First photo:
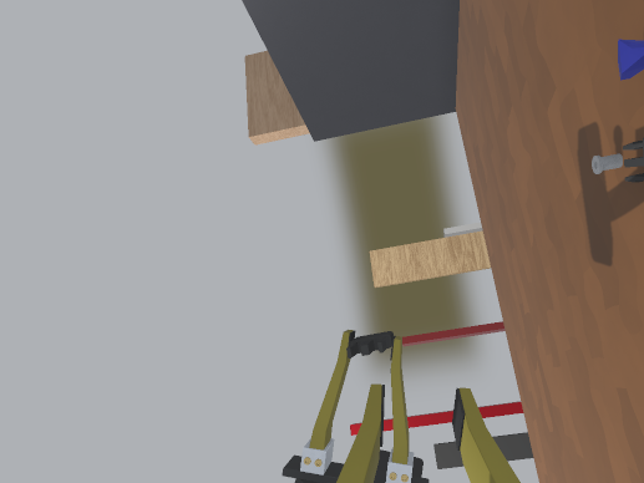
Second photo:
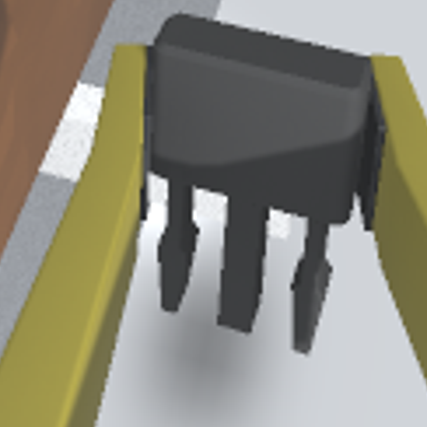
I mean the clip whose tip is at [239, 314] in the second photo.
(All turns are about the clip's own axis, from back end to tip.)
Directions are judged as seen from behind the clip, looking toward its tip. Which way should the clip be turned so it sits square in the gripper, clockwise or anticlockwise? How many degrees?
Anticlockwise, 18°
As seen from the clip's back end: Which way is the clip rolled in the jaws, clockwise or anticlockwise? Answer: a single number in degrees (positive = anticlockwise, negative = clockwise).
-18
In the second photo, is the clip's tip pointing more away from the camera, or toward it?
Away
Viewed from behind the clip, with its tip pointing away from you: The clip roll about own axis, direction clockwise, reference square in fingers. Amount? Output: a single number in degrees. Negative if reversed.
18
